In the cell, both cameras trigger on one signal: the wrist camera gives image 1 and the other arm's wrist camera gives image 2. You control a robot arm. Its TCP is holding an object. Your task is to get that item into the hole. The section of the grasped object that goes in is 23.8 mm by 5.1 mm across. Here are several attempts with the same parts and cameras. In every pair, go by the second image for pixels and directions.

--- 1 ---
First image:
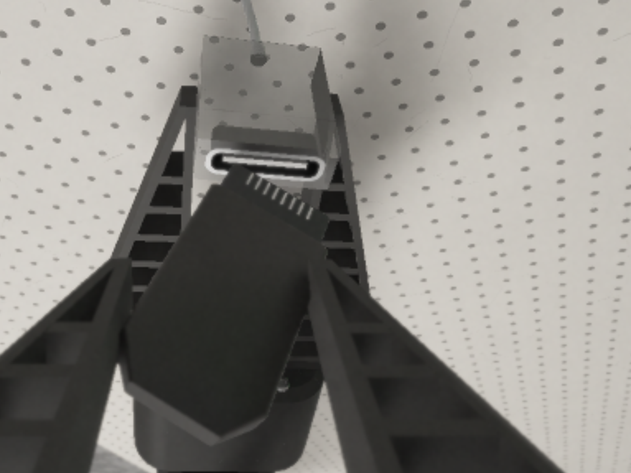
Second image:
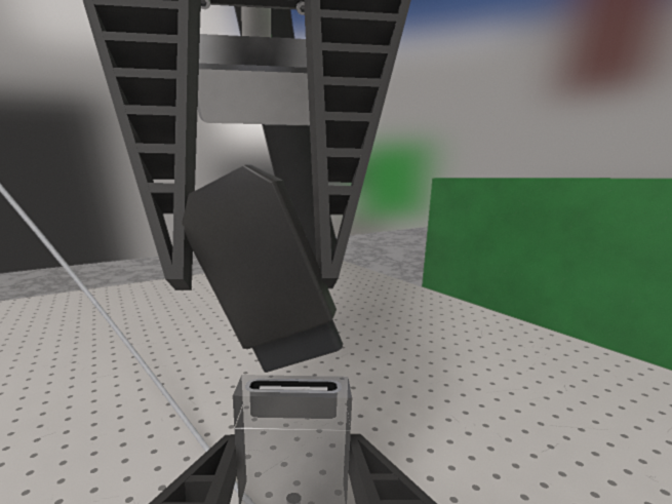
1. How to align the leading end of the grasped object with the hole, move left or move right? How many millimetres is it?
3 mm left

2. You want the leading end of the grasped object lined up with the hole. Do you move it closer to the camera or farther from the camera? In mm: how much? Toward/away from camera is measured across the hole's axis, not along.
0 mm

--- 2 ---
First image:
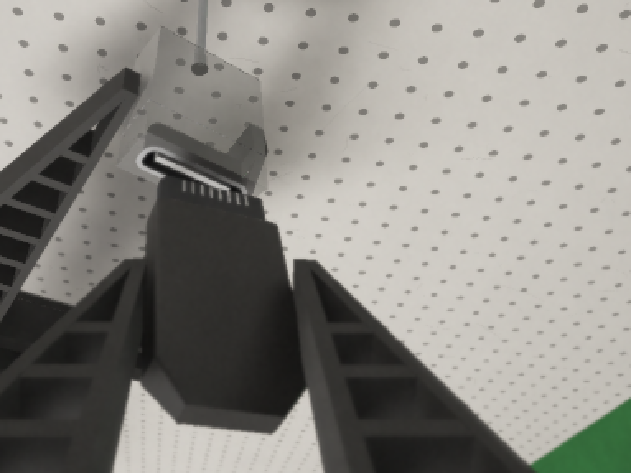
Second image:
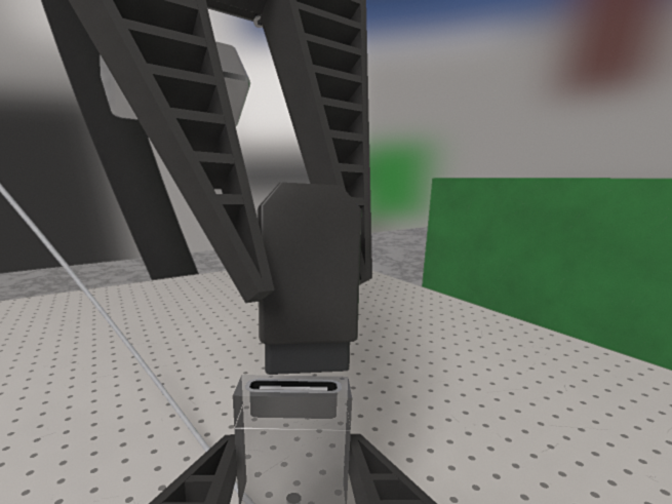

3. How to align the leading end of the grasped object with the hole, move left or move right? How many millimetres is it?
4 mm left

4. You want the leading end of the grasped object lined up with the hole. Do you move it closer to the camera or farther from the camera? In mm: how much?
1 mm closer
